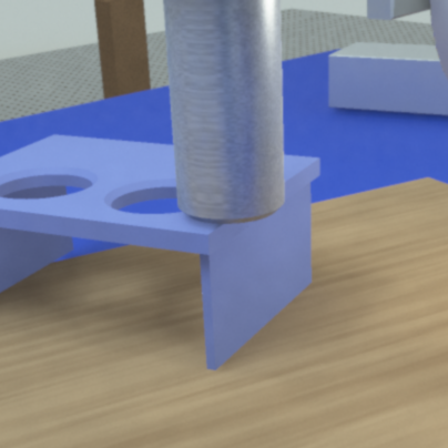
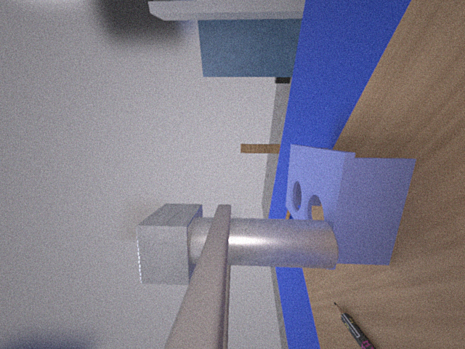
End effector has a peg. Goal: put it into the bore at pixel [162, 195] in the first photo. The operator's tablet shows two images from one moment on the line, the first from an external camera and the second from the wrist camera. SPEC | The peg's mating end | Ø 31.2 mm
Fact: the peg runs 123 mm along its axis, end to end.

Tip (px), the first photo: (231, 208)
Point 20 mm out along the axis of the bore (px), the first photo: (157, 130)
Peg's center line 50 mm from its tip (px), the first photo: (223, 27)
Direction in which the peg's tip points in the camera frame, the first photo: [0.04, 0.87, 0.49]
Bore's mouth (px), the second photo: (312, 213)
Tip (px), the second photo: (327, 243)
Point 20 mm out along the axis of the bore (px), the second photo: (289, 213)
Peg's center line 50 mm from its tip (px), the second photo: (255, 240)
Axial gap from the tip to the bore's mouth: 1.2 mm
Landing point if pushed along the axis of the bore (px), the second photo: (328, 243)
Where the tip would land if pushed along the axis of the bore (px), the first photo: (231, 212)
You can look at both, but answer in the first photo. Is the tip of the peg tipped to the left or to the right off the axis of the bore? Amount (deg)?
0°
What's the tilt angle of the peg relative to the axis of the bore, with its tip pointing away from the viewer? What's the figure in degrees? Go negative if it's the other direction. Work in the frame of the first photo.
0
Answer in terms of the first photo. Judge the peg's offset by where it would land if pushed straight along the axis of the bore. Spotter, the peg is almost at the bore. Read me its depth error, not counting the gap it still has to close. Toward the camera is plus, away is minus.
+20.8 mm
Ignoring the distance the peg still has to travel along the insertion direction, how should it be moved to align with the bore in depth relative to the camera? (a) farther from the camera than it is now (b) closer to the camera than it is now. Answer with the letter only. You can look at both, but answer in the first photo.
a
